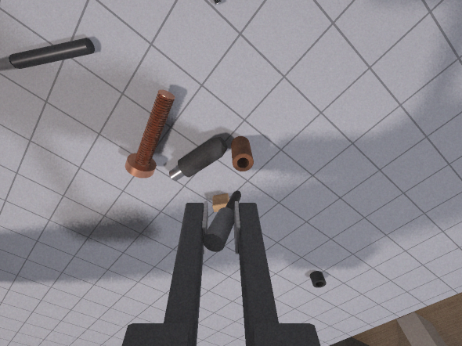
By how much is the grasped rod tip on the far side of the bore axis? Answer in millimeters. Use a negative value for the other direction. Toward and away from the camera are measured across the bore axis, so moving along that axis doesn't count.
21.9
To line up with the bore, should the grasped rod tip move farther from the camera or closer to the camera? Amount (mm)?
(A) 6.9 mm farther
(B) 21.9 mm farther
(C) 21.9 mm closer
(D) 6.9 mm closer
C
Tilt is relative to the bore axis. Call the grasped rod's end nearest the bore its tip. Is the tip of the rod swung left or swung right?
It's swung right.
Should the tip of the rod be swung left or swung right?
It should be swung left.
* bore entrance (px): x=243, y=163
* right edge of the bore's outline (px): x=249, y=162
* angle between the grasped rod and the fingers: 20 degrees
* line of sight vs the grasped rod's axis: 29 degrees
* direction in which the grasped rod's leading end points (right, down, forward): [0.28, -0.35, 0.89]
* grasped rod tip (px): x=238, y=192
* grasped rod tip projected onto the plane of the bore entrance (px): x=237, y=188
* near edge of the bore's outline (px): x=242, y=157
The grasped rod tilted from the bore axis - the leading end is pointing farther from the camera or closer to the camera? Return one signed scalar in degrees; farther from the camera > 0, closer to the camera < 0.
14
